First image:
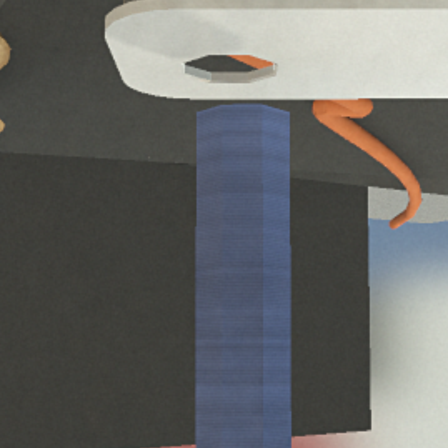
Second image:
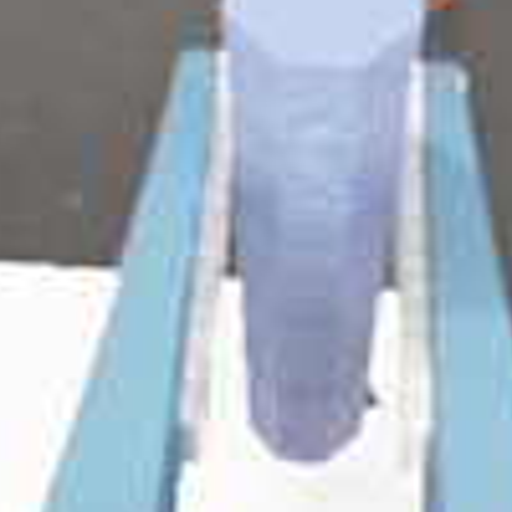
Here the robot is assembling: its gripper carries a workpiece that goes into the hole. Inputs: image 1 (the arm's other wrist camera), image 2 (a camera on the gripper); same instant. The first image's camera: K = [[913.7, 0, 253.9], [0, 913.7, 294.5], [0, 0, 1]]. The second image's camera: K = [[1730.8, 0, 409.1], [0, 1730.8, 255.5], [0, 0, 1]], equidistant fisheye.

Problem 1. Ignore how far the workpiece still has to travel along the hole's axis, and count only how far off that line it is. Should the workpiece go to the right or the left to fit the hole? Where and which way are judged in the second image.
It should go to the right.
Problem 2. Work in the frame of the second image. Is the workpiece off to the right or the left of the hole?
It's off to the left.
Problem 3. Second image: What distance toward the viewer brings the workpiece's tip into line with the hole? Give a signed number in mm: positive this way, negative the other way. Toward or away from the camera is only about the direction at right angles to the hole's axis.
-2.6
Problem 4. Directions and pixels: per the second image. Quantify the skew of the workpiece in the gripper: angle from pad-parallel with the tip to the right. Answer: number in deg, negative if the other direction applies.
0
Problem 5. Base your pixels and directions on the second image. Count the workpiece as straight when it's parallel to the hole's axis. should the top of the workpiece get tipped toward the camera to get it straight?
no
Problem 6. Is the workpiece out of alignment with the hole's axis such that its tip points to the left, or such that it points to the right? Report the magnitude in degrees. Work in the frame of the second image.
0°
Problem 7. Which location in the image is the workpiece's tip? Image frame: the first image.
[243, 117]
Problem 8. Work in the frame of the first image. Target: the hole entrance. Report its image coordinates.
[229, 70]
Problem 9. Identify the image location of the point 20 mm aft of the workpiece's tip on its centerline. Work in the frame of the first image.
[243, 255]
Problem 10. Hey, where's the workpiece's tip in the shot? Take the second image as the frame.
[305, 409]
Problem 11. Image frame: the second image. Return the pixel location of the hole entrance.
[323, 412]
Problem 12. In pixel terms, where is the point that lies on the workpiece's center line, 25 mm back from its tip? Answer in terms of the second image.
[308, 327]
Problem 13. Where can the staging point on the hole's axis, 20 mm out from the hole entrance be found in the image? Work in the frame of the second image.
[326, 346]
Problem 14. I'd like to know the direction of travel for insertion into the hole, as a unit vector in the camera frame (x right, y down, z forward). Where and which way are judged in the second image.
[-0.06, 0.43, 0.90]
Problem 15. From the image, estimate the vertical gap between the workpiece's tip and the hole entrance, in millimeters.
7.7
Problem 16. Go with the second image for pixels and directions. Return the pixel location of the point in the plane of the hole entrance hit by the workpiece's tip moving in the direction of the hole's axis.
[305, 432]
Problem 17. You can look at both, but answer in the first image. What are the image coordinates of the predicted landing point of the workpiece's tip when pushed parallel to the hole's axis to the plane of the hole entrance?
[242, 64]
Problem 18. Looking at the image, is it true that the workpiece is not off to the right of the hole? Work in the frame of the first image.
No
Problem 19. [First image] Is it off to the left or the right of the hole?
right
